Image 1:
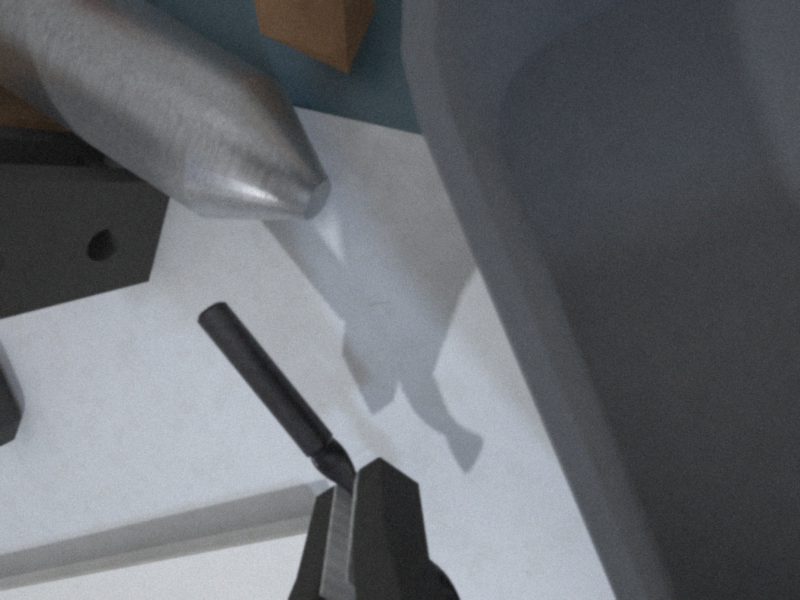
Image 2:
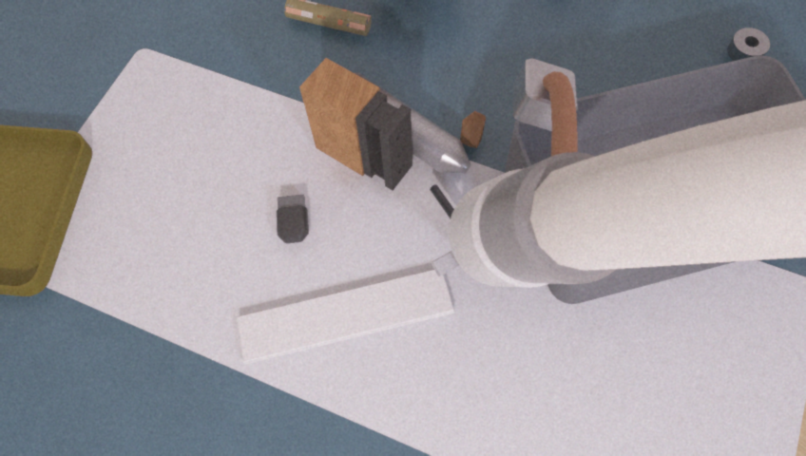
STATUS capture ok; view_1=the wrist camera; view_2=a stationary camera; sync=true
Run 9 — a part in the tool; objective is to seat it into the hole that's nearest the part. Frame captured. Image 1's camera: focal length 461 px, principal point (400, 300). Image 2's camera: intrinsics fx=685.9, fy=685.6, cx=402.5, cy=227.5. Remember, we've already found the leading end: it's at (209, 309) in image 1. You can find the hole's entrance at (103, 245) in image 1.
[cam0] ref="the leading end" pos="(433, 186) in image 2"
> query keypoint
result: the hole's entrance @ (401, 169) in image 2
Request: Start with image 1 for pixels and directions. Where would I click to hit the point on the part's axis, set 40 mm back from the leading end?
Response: (330, 457)

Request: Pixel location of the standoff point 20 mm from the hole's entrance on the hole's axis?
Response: (177, 287)

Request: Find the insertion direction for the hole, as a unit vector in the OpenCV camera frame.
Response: [-0.87, -0.47, 0.14]

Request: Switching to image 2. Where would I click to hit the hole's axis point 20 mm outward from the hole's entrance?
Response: (422, 181)

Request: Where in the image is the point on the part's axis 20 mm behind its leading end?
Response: (447, 206)

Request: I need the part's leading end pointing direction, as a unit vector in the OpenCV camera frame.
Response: [-0.51, -0.77, 0.37]

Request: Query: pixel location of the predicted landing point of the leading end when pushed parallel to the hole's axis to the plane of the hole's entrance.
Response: (401, 168)

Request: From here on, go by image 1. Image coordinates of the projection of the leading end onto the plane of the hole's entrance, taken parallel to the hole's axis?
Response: (99, 246)

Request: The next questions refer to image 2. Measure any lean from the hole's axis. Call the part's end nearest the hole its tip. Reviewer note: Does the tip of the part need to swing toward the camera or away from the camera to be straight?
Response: The tip needs to swing 11° toward the camera.

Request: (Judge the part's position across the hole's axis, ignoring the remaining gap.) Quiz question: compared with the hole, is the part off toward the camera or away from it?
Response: Toward it

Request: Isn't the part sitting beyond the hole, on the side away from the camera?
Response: No

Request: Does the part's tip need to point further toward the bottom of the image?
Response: Yes

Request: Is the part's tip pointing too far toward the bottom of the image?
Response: No

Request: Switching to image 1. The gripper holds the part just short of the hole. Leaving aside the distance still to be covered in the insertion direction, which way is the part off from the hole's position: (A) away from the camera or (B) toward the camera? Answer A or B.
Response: B

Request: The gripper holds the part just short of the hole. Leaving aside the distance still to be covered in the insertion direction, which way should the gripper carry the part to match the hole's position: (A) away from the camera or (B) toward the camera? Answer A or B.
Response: A

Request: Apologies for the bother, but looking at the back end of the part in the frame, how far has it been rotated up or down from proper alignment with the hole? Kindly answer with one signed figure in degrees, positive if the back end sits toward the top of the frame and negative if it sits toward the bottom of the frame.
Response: -21°

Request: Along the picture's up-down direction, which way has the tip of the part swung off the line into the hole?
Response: Upward
